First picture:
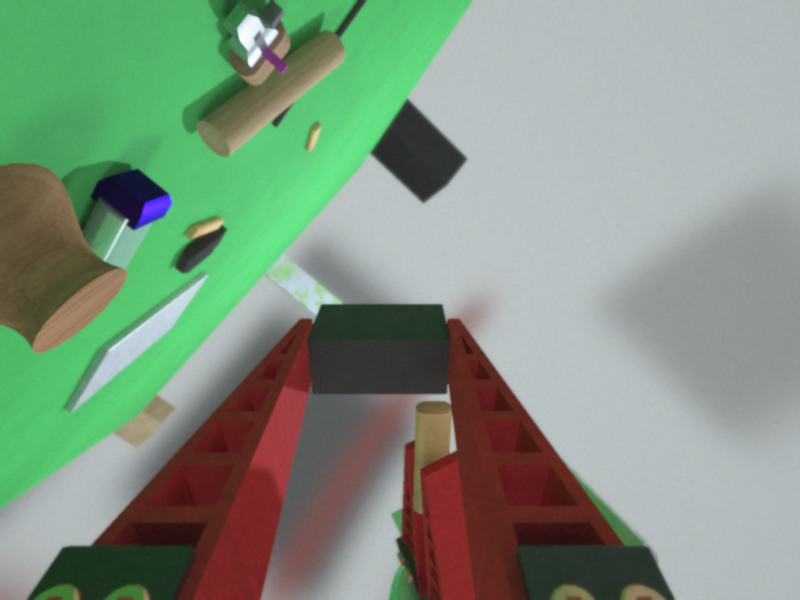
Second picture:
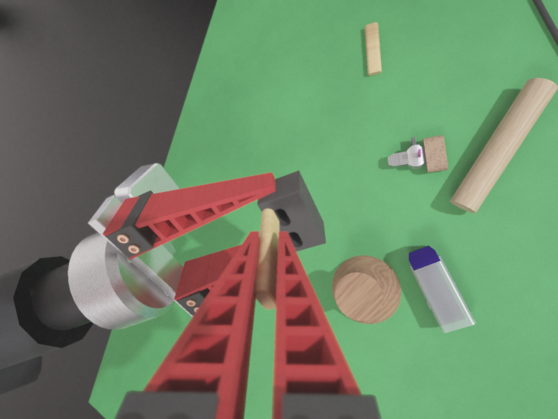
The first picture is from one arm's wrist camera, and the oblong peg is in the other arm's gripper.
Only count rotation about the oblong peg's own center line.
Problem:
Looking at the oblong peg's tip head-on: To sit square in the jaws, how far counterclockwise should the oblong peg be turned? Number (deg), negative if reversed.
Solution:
23

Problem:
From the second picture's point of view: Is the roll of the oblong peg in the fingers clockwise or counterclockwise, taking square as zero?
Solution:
counterclockwise

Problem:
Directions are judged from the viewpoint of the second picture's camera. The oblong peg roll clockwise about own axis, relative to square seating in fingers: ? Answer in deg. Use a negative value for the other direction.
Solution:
-23
